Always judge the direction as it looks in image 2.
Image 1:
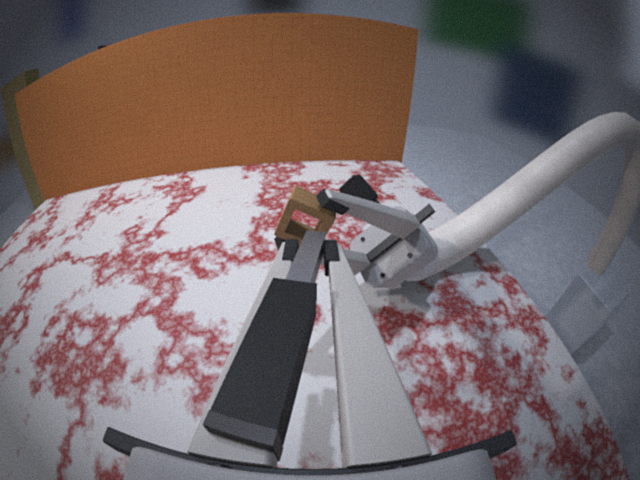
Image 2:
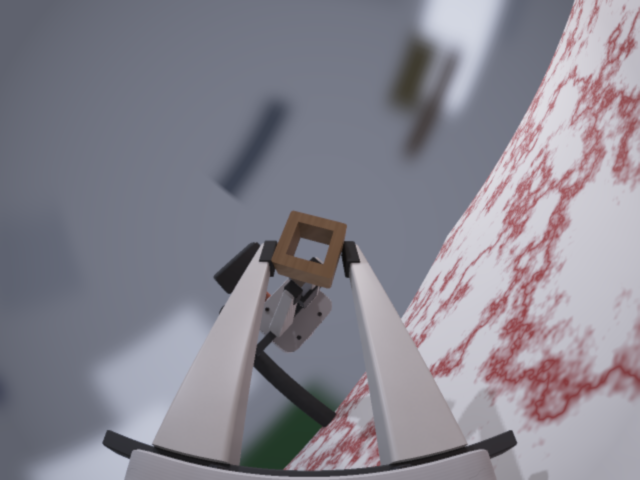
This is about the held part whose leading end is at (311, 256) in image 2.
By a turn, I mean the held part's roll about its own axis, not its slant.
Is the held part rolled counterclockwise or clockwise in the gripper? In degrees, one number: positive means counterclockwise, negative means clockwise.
-17.1
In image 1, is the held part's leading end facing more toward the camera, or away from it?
toward
